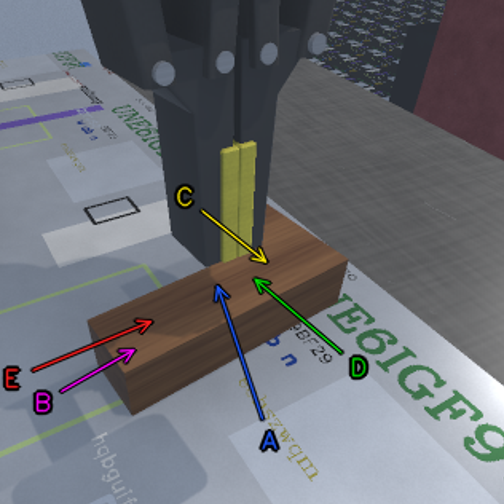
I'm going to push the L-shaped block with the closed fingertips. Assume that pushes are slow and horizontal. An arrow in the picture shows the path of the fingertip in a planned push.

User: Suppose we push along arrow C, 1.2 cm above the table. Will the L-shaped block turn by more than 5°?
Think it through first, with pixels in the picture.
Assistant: The push goes from (202, 210) to (265, 261).
In the picture, it goes mostly right.
The center of mass is at (232, 290).
The push's line passes above the center of mass.
Pushing right, above the center of mass, turns it clockwise.
Answer: Yes.
